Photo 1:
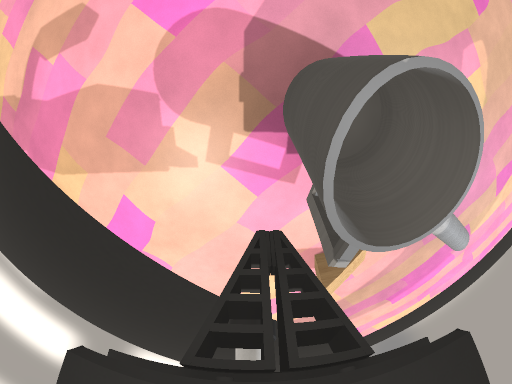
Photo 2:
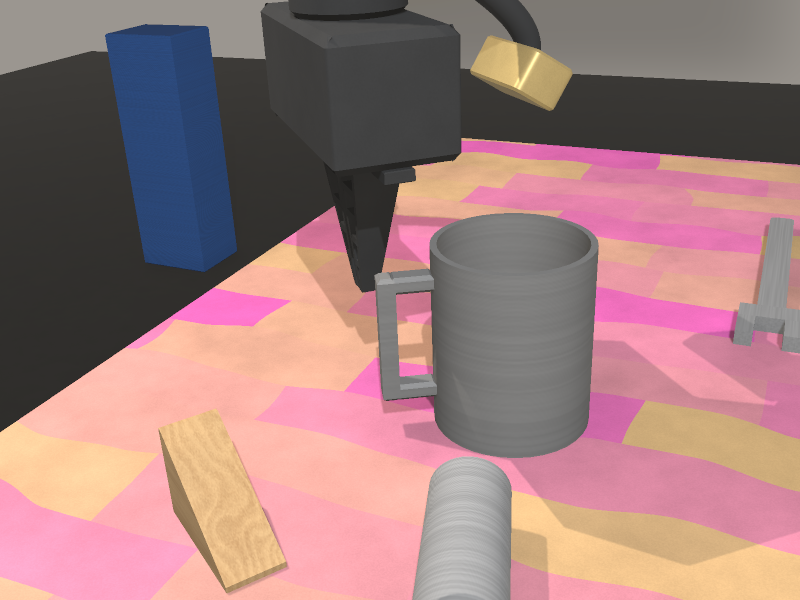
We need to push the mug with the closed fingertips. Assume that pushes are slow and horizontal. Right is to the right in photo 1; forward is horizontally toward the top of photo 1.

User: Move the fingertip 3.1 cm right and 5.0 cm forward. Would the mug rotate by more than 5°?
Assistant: Yes

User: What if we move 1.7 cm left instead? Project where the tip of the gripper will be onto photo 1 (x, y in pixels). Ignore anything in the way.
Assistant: (238, 236)

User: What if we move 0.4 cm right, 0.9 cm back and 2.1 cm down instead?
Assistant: (272, 223)

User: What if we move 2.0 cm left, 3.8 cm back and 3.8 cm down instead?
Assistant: (240, 237)

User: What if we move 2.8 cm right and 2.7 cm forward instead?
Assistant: (322, 196)
